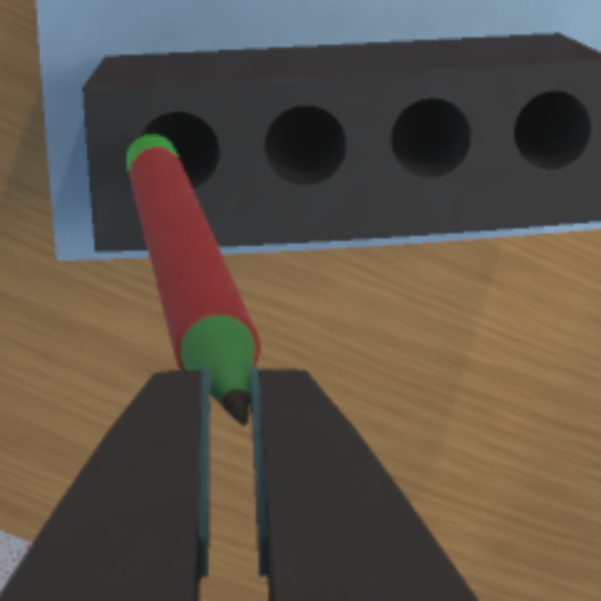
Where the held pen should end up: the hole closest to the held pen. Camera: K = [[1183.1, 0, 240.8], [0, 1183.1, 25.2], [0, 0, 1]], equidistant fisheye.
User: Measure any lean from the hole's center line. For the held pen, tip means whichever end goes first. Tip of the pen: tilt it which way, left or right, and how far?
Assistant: 8° to the right

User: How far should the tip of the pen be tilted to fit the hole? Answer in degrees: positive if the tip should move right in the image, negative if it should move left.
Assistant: +8°

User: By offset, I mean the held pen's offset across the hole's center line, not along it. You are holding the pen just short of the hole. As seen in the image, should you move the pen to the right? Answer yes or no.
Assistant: Yes
